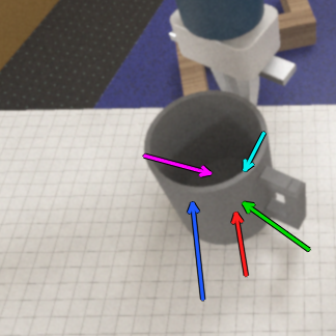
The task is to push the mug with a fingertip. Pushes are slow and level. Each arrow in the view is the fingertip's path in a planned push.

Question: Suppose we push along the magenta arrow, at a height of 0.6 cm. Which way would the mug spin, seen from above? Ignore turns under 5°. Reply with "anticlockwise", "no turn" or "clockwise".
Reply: clockwise
